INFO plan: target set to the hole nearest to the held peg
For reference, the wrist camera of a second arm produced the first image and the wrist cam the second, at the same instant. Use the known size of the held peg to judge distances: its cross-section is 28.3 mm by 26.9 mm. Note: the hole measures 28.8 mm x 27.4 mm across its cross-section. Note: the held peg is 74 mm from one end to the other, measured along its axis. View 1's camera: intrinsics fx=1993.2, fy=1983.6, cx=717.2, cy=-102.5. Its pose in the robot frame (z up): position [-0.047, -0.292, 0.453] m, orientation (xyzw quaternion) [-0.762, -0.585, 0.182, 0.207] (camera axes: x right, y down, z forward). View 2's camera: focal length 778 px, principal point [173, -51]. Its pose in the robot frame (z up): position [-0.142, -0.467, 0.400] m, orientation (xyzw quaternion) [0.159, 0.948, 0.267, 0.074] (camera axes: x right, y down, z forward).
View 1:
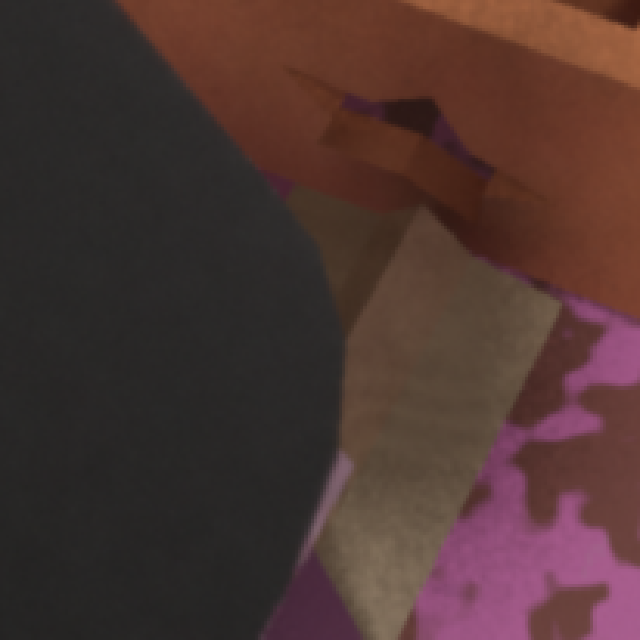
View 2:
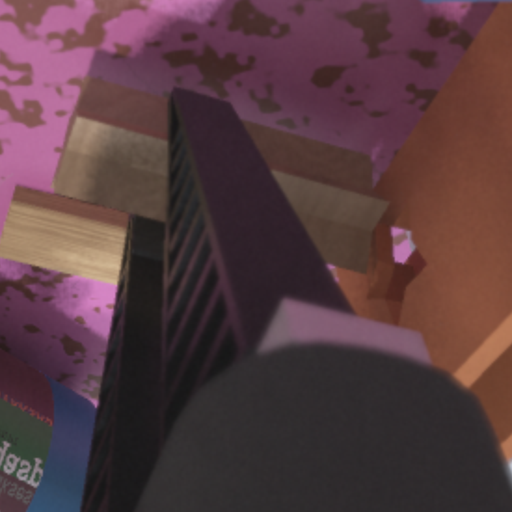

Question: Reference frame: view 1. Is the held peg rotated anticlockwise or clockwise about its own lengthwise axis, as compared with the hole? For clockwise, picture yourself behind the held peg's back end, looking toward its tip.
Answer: anticlockwise

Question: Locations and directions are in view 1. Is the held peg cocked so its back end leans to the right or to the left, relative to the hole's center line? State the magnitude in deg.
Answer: 0°

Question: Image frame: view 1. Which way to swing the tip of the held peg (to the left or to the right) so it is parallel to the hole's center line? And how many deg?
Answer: 0°

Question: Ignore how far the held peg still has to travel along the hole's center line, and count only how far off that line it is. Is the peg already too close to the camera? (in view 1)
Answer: No

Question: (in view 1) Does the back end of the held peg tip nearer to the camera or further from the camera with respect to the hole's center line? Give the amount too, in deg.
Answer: 0°

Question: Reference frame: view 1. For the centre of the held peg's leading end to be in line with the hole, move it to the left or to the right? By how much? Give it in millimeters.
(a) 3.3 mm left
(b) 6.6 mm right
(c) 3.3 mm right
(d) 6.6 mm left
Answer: d

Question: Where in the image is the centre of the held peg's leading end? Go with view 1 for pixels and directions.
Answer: [430, 258]

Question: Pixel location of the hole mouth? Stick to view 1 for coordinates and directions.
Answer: [411, 148]

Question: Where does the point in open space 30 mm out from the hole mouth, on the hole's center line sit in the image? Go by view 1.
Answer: [248, 444]

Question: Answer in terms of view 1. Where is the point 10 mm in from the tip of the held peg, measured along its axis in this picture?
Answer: [381, 350]

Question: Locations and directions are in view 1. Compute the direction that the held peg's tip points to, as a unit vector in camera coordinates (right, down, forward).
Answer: [0.40, -0.79, 0.47]

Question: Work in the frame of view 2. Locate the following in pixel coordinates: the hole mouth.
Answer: [394, 262]

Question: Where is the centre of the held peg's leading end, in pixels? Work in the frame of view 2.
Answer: [360, 216]

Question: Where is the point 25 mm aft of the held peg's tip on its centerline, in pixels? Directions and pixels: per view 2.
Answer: [263, 190]

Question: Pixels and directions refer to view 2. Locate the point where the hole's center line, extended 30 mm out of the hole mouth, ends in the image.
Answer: [270, 230]

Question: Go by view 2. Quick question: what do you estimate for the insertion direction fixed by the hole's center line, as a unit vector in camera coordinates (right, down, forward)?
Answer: [0.95, 0.28, 0.11]

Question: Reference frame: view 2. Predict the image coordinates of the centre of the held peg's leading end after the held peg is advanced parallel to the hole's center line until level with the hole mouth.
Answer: [379, 222]

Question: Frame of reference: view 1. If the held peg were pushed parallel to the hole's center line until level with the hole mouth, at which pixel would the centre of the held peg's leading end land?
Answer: [455, 212]

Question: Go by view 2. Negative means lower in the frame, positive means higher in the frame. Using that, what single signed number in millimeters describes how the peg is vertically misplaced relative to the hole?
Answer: +7.9 mm

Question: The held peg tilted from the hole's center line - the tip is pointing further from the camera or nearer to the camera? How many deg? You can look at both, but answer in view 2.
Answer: 0°

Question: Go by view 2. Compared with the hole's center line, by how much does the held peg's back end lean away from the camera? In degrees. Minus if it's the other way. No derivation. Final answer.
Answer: 0
